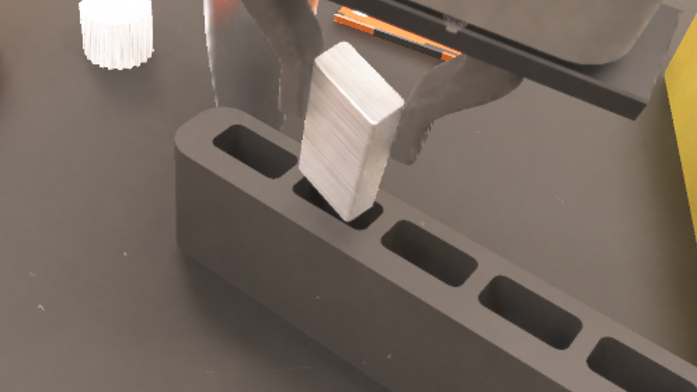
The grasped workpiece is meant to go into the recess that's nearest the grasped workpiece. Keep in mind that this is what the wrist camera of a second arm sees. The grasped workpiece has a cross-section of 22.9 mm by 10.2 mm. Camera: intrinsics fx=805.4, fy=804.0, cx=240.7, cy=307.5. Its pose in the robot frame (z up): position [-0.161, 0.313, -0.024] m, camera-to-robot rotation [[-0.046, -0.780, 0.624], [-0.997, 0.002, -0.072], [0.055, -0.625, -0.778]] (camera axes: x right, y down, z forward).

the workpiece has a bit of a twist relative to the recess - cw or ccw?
cw
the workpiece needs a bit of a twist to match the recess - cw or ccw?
ccw
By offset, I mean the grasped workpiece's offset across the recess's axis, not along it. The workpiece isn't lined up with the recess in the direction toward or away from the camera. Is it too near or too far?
Too near
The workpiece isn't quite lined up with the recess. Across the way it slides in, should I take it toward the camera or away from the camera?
away
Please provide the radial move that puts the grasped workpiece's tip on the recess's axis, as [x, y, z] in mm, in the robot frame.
[2.9, -2.2, 0.0]
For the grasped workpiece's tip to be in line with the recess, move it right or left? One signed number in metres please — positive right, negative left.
0.0014
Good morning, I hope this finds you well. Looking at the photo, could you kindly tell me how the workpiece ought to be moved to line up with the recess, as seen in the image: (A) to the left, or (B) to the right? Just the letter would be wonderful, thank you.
B
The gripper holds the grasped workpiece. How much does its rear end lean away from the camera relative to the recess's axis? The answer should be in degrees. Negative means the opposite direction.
-17
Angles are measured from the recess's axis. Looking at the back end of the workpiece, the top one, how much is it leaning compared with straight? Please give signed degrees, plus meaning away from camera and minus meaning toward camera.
-17°
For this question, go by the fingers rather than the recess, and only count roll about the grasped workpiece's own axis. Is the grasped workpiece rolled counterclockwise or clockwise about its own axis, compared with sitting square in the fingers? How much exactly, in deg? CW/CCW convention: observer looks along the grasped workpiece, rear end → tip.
27 deg clockwise
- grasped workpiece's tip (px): (335, 185)
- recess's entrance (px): (337, 199)
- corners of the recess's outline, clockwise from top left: (288, 189), (315, 167), (387, 208), (361, 233)
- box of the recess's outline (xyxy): [288, 167, 387, 233]
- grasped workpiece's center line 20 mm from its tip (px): (344, 146)
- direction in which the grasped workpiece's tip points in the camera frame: [-0.01, 0.38, 0.93]
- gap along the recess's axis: 0.0079 m
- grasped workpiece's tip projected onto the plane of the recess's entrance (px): (331, 205)
